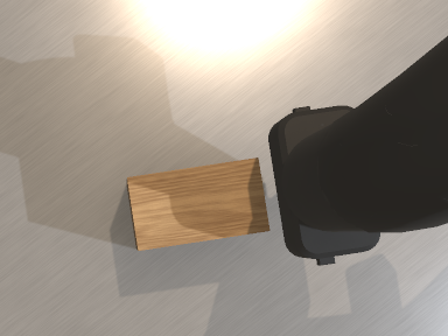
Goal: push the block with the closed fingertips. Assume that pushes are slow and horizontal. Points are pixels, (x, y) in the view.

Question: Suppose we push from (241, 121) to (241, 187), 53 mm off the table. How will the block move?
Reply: It slides, and turns clockwise by about 25° (seen from above).
